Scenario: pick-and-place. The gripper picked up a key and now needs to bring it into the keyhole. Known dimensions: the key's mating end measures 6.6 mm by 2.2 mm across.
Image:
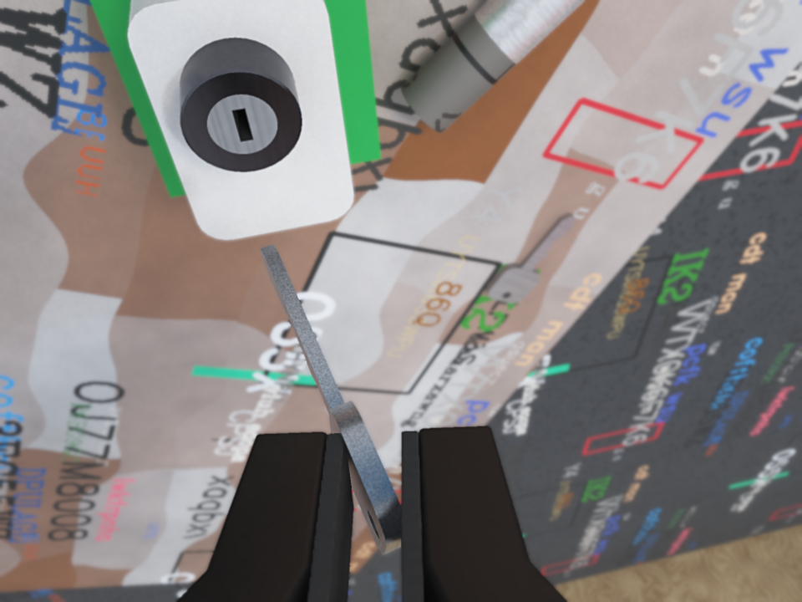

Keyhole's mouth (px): [242, 125]
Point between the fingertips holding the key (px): [376, 468]
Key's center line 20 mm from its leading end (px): [313, 356]
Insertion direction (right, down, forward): [-0.21, -0.73, 0.65]
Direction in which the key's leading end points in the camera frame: [-0.42, -0.82, 0.39]
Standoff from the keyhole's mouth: 29.8 mm
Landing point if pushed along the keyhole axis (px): [253, 141]
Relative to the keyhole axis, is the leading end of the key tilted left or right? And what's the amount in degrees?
14° left
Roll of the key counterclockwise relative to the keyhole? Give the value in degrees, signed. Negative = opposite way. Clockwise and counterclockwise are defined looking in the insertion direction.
-2
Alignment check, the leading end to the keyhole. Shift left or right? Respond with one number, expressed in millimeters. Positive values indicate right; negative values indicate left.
-1.5
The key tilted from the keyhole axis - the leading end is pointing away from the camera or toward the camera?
Toward
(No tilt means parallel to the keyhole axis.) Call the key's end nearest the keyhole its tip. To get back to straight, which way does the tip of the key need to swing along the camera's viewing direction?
Away from the camera
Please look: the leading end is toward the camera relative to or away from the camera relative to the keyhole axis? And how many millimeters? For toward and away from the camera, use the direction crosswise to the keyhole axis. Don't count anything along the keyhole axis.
3.7 mm away
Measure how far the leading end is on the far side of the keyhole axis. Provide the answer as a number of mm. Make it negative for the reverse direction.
3.7
